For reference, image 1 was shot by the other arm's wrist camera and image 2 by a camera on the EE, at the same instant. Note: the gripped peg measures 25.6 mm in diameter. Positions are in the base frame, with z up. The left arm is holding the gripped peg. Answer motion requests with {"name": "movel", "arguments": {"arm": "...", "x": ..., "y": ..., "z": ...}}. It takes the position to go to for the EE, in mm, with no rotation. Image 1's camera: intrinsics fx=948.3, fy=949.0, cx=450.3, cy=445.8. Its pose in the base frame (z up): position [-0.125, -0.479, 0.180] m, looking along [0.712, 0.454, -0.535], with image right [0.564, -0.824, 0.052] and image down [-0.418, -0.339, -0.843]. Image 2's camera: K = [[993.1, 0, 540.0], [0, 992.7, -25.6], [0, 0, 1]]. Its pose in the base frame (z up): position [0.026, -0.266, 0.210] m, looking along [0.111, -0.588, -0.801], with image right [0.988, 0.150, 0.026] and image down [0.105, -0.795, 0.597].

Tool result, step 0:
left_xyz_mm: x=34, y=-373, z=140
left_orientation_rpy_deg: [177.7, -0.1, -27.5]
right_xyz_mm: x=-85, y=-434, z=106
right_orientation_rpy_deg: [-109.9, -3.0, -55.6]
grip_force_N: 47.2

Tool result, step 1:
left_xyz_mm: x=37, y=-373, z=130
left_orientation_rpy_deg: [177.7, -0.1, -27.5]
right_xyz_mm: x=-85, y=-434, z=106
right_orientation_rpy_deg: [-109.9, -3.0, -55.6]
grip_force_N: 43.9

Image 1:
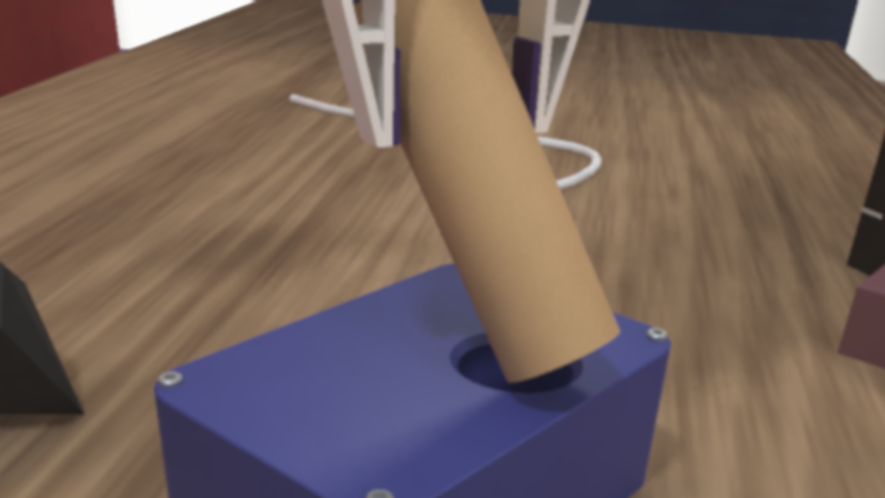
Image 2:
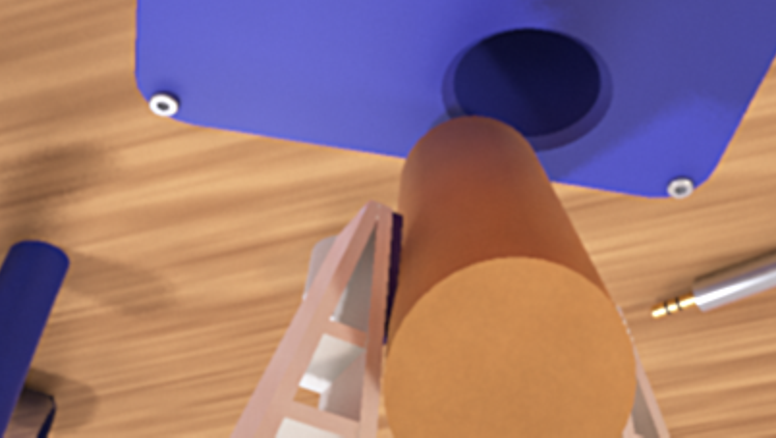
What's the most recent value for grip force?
43.9 N
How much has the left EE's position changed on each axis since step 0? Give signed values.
x=3, y=0, z=-10
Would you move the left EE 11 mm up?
{"name": "movel", "arguments": {"arm": "left", "x": 37, "y": -373, "z": 141}}
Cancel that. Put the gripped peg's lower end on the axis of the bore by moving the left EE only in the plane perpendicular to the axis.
{"name": "movel", "arguments": {"arm": "left", "x": 45, "y": -358, "z": 130}}
